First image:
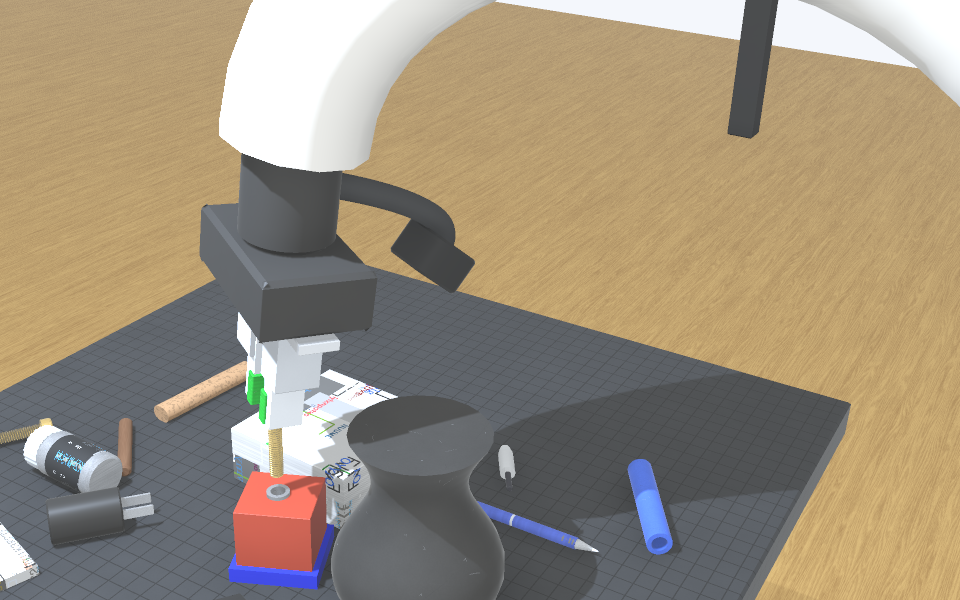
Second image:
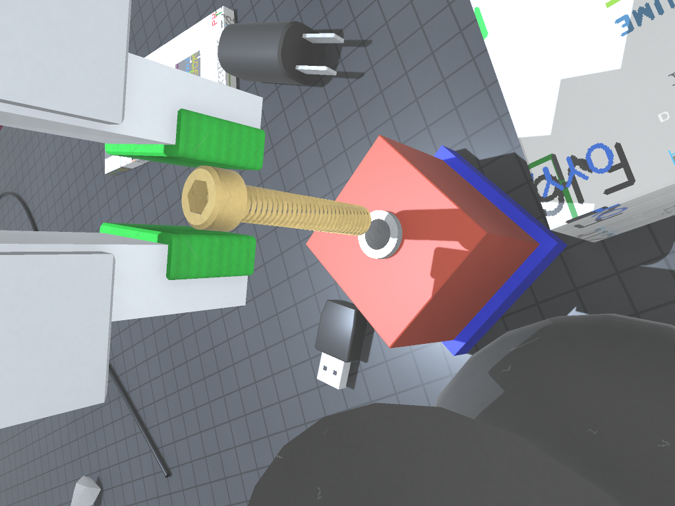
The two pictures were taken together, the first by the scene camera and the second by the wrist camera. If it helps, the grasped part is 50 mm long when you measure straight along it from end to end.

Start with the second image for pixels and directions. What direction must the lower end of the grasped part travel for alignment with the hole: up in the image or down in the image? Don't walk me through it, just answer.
Down
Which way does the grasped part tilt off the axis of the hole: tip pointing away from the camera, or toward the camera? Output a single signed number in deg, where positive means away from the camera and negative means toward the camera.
0
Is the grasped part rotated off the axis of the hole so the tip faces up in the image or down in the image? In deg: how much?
Up, 1°
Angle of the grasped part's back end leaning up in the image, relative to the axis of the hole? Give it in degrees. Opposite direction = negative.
-1
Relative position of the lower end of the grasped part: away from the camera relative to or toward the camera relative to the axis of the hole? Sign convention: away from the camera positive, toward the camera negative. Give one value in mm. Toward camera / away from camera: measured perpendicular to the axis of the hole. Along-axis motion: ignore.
-1
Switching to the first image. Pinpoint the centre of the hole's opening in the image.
[278, 490]
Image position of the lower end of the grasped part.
[276, 474]
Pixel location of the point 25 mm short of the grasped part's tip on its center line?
[275, 437]
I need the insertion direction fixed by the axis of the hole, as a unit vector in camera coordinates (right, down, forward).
[-0.04, 0.90, 0.44]
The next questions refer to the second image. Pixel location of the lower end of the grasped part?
[359, 220]
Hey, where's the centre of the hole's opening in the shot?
[377, 234]
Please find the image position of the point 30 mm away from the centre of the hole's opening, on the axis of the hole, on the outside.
[302, 222]
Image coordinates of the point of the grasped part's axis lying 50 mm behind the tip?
[199, 197]
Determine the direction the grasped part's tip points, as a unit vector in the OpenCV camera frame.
[0.65, 0.04, 0.76]
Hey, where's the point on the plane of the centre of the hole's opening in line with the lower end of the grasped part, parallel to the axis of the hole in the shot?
[380, 224]
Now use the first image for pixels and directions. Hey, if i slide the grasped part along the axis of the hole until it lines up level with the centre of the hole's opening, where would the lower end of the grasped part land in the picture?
[277, 488]
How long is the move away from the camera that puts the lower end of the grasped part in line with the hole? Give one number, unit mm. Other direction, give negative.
-3
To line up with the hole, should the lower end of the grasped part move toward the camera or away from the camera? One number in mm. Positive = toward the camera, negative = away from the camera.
+3
